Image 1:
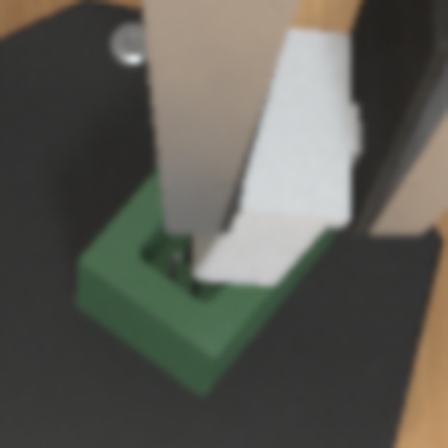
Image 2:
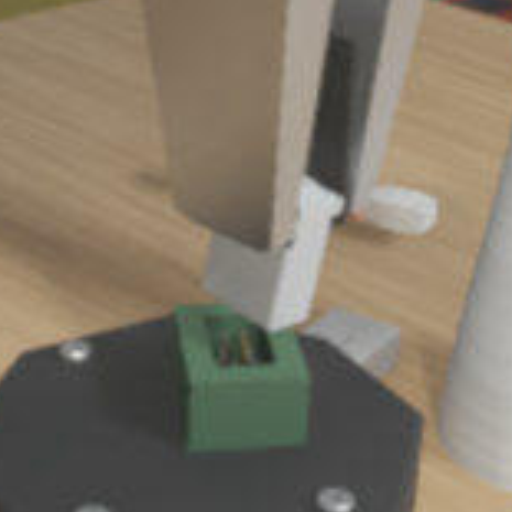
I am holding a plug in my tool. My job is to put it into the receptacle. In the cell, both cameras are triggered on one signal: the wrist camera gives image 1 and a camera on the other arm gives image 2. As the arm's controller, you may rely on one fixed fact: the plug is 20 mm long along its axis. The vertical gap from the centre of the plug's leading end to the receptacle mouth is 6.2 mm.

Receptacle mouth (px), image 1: (217, 225)
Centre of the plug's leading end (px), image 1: (236, 210)
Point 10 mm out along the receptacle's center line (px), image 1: (229, 177)
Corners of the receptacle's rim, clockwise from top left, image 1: (226, 146), (299, 196), (206, 307), (133, 254)
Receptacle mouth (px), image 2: (238, 339)
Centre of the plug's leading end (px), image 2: (253, 304)
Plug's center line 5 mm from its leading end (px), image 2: (259, 274)
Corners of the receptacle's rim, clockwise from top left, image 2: (201, 315), (261, 313), (278, 364), (215, 368)
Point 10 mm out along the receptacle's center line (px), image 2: (241, 280)
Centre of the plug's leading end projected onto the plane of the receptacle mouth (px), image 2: (251, 340)
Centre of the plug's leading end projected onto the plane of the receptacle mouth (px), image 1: (228, 238)
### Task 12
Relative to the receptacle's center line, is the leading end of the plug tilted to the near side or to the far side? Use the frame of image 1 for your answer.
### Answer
Far side
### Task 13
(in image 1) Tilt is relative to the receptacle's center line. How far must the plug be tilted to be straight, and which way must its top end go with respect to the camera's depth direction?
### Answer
3 degrees, top end away from the camera
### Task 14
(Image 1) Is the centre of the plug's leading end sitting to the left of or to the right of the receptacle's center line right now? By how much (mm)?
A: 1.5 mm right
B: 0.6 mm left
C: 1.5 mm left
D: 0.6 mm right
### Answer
A
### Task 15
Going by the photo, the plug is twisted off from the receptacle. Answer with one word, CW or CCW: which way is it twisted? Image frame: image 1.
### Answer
CCW
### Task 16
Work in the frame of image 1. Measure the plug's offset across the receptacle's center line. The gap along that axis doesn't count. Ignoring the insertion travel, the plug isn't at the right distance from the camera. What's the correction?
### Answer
Move it farther from the camera.
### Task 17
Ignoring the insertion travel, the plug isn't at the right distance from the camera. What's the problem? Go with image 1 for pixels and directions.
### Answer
It's too close to the camera.
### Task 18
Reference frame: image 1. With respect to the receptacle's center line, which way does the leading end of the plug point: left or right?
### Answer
Left
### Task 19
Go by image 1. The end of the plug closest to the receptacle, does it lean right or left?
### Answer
It leans left.
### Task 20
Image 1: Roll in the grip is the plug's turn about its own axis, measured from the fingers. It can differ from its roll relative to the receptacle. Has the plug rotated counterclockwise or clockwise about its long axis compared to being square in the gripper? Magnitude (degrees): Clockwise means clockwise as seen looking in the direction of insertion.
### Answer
Clockwise, 2 degrees
